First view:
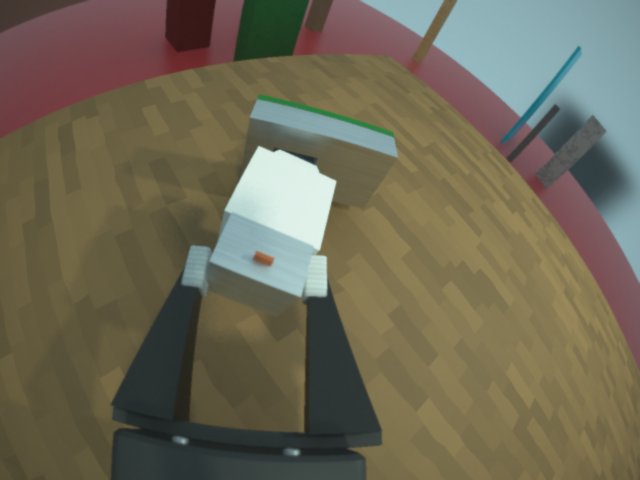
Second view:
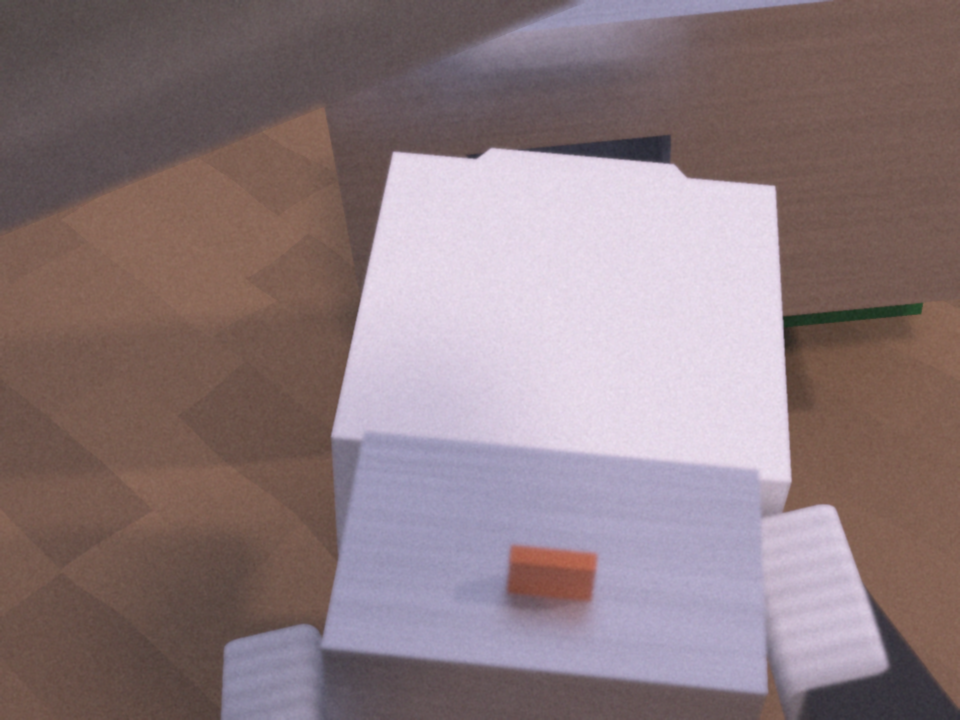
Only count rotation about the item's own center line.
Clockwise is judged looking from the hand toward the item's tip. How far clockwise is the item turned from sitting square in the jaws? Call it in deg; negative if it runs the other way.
16

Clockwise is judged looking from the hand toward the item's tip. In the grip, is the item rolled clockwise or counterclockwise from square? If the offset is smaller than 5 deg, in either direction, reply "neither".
clockwise

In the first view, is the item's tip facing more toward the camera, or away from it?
away

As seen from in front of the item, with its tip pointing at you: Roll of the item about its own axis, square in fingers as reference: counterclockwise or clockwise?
counterclockwise

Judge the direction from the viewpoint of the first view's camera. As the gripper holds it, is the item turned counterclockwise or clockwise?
clockwise
